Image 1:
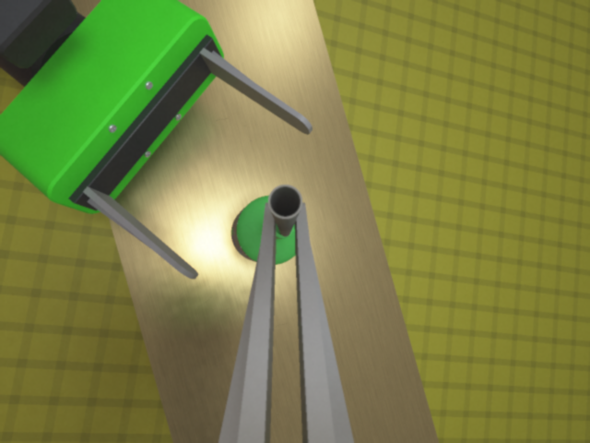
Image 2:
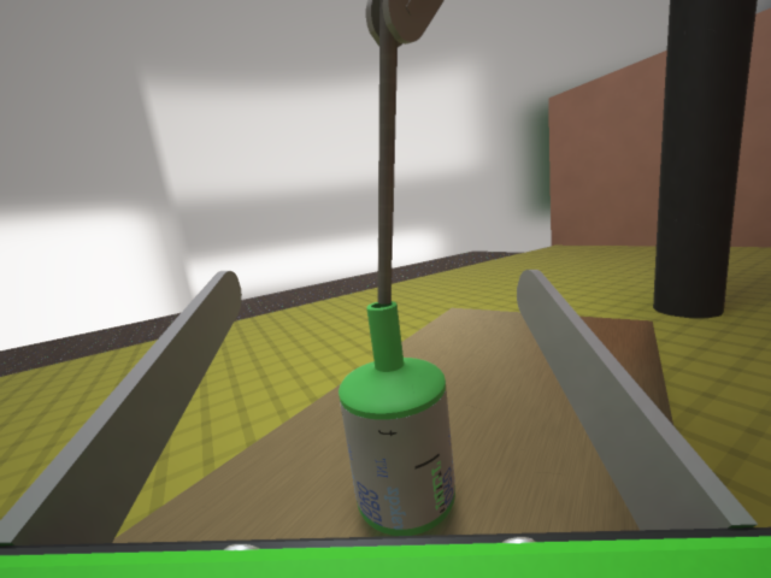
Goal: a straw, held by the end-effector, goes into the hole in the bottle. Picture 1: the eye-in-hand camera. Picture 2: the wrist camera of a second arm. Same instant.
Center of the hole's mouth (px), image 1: (283, 227)
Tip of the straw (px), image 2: (384, 301)
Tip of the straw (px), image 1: (285, 231)
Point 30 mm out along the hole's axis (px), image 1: (294, 224)
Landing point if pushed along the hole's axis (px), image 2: (384, 303)
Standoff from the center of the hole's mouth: 1 mm
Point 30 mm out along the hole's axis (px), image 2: (373, 241)
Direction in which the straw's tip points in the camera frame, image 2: [-0.02, 0.93, 0.37]
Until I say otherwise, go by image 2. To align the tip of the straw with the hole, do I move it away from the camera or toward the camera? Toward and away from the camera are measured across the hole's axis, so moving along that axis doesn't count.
Toward
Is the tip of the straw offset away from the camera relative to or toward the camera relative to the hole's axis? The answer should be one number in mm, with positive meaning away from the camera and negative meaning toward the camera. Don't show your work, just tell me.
+3
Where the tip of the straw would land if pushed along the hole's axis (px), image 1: (285, 231)
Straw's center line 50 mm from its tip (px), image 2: (386, 194)
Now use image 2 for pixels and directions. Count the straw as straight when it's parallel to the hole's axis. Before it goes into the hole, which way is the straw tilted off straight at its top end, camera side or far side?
Camera side
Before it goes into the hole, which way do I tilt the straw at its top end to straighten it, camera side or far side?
Far side
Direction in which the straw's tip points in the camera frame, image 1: [-0.03, 0.06, 1.00]
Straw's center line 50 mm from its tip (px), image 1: (285, 228)
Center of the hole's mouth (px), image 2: (381, 304)
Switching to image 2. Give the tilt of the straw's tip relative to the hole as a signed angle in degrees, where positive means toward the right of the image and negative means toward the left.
-7°
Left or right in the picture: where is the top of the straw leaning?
Right
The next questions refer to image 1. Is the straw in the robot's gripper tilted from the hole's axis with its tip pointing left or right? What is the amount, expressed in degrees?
Right, 12°
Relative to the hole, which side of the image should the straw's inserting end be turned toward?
Left
